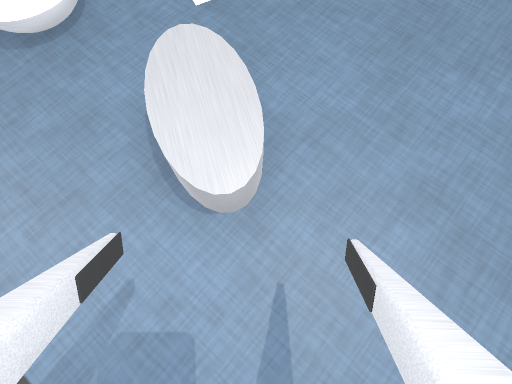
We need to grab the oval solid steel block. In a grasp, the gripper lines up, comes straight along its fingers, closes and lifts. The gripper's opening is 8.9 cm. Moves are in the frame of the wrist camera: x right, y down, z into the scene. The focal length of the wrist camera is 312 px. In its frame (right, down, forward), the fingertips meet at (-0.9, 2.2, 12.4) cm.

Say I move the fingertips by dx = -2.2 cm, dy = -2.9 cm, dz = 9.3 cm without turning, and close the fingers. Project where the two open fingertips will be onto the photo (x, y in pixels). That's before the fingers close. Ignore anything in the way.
(148, 179) and (275, 182)

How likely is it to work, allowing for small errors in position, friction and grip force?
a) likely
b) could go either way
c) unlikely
c

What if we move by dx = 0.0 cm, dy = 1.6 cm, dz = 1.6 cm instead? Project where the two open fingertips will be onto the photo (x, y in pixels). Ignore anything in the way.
(137, 273) and (335, 279)

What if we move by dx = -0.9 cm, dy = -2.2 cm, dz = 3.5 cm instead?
(133, 188) and (307, 192)

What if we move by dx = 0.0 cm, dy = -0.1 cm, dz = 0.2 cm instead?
(124, 239) and (344, 245)
